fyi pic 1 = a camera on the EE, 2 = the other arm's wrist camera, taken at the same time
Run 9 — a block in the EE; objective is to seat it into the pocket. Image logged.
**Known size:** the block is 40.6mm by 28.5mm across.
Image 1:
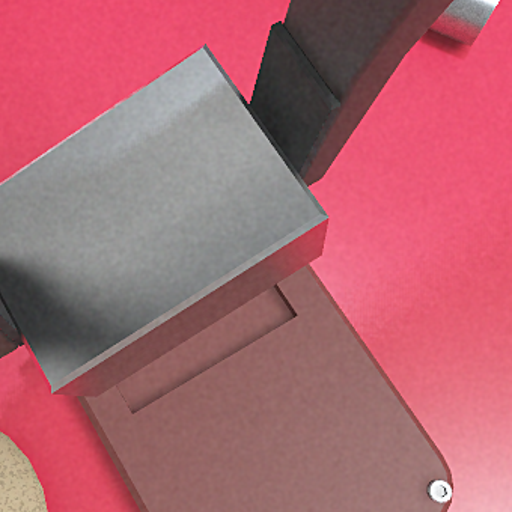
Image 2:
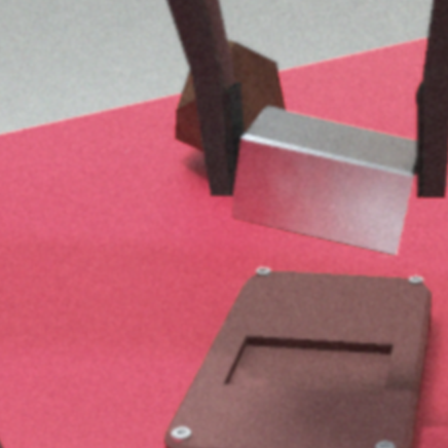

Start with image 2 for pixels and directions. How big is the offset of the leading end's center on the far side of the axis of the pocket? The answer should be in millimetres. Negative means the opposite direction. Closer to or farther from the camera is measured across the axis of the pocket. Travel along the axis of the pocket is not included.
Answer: -0.3

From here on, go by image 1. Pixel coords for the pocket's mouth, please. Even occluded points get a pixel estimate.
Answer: (180, 307)

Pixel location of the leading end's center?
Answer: (160, 253)

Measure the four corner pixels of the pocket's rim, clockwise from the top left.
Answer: (66, 299), (225, 208), (297, 315), (132, 414)

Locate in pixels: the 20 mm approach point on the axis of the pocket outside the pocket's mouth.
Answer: (178, 280)

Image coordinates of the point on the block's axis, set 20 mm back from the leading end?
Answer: (129, 216)

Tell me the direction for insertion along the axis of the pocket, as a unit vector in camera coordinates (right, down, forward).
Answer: [0.06, 0.25, 0.97]

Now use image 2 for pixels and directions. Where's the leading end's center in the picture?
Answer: (321, 219)

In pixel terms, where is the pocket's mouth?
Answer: (311, 363)

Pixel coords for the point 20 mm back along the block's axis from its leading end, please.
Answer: (336, 141)

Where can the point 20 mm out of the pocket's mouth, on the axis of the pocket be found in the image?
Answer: (310, 294)

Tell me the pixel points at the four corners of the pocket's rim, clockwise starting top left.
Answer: (246, 335), (393, 344), (383, 394), (222, 384)

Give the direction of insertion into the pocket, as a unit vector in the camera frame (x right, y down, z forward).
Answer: [-0.02, 0.87, 0.49]

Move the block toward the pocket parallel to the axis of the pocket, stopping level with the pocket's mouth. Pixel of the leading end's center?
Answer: (322, 364)

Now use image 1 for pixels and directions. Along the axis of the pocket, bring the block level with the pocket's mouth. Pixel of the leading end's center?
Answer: (169, 315)

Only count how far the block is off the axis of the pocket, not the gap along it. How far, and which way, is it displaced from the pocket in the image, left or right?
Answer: 2.5 mm left

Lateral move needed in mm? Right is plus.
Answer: 2.5 mm
